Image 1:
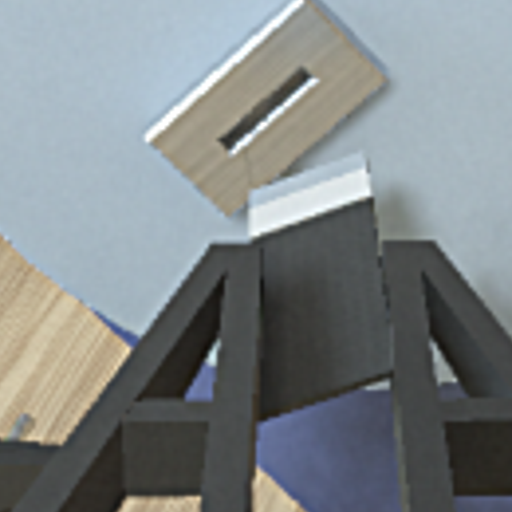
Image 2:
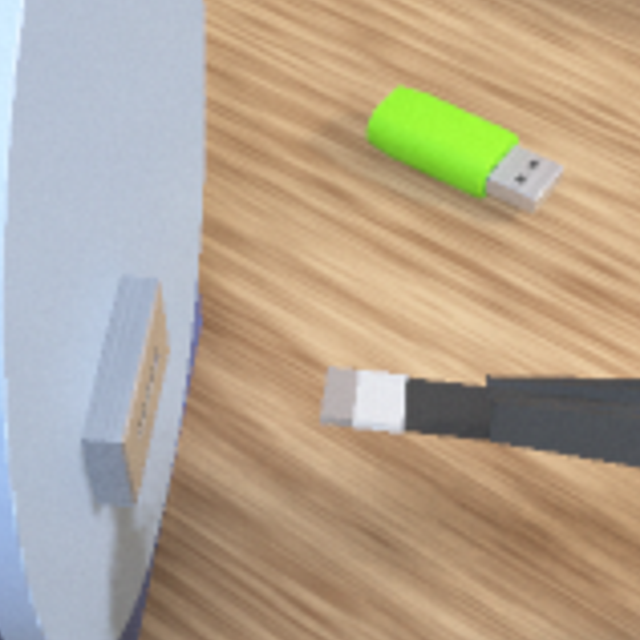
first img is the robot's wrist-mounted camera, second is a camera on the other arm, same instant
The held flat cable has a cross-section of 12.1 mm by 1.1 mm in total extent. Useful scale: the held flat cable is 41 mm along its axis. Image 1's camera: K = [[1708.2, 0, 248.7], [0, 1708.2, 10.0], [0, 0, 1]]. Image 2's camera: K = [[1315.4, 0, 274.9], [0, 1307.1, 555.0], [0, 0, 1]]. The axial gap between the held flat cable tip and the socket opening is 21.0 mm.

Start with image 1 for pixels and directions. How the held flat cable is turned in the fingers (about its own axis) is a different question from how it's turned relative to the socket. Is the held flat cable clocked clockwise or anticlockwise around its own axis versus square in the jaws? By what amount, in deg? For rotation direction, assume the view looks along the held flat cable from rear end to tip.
20° anticlockwise
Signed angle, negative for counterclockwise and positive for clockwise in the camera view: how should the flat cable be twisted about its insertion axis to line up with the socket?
-22°
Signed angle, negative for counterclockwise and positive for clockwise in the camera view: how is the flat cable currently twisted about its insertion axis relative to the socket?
22°
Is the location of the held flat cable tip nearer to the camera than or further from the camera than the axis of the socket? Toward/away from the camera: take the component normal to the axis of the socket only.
nearer
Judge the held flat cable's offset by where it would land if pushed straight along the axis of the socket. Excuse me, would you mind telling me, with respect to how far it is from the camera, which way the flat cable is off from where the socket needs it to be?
Too near the camera
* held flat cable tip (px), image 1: (308, 176)
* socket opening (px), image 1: (265, 111)
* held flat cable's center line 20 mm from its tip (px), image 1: (314, 270)
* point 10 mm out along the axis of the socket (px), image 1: (263, 144)
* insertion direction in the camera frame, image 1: [0.03, -0.30, 0.95]
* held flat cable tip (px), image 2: (323, 394)
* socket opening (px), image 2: (149, 393)
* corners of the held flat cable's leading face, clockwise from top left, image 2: (327, 366), (327, 373), (319, 423), (320, 415)
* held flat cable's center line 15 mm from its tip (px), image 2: (444, 408)
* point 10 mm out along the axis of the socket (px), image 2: (230, 400)
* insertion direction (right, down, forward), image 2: [-0.99, -0.10, 0.08]
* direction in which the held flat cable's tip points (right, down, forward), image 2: [-0.99, -0.12, 0.04]
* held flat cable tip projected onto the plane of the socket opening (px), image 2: (156, 378)
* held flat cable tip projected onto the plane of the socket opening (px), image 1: (309, 102)
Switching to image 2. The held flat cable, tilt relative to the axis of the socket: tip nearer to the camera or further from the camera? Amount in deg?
2° nearer
